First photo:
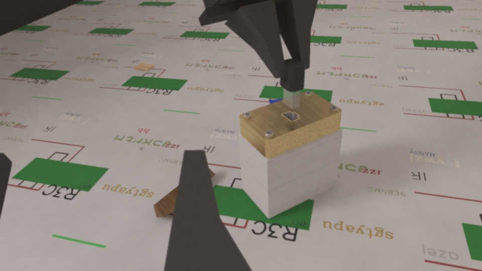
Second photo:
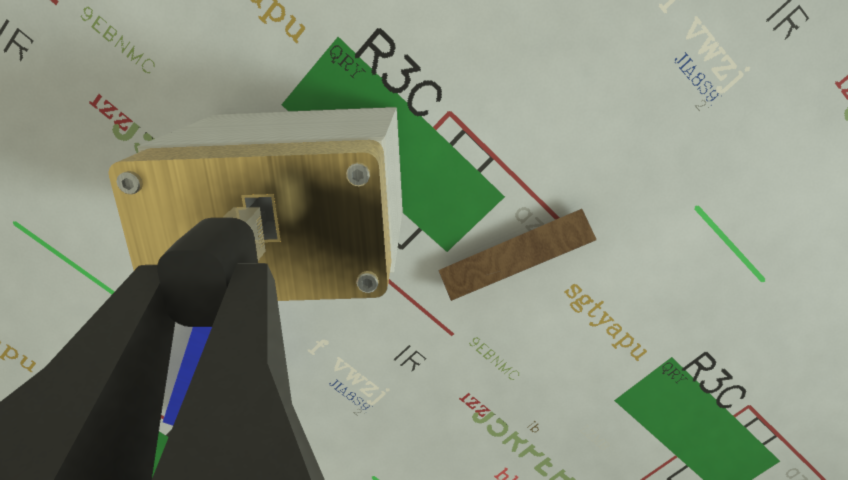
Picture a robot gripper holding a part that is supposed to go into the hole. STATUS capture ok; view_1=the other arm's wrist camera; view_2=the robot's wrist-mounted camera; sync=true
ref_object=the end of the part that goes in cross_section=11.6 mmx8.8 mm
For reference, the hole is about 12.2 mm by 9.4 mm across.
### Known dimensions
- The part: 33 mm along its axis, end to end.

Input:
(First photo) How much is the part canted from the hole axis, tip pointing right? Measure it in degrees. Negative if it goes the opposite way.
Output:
-1
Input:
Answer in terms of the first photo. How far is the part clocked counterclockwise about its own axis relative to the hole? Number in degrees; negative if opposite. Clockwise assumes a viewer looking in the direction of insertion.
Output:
-2
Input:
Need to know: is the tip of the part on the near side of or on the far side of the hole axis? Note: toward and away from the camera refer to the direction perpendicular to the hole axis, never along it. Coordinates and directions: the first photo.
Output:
Near side
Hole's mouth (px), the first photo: (290, 116)
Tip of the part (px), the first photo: (291, 104)
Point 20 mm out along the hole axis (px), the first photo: (291, 93)
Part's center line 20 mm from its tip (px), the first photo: (292, 80)
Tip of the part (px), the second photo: (249, 229)
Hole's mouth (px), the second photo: (261, 218)
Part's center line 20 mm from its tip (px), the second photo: (219, 262)
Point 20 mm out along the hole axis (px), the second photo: (236, 247)
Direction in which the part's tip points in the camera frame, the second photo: [0.02, -0.37, 0.93]
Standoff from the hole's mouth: 10.6 mm
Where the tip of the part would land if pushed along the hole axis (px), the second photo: (262, 215)
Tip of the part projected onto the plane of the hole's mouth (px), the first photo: (290, 117)
